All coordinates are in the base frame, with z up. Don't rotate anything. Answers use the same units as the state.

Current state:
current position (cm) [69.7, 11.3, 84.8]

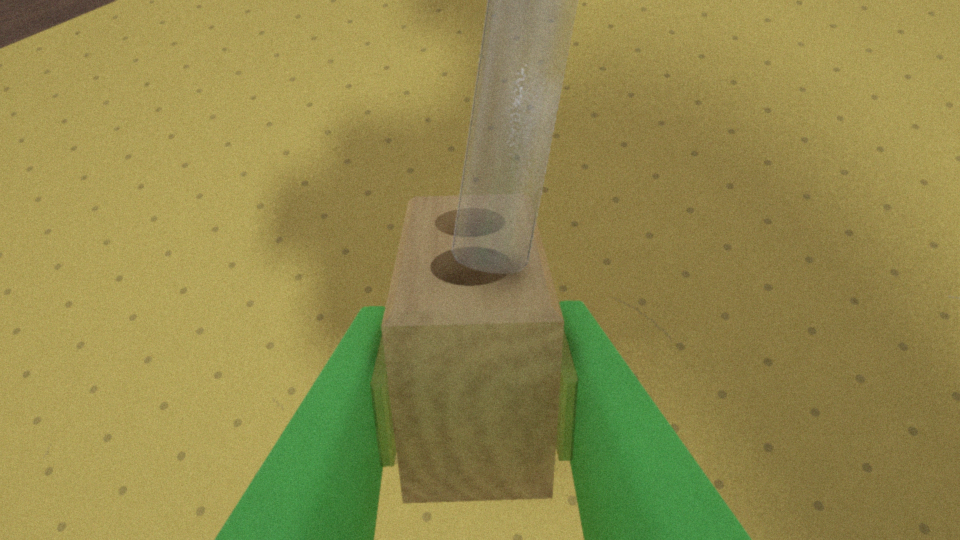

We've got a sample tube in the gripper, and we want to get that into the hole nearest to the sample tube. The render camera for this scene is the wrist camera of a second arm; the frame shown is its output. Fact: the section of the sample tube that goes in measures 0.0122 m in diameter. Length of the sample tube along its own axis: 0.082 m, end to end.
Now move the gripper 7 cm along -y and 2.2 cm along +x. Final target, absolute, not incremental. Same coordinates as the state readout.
[71.9, 4.3, 84.8]
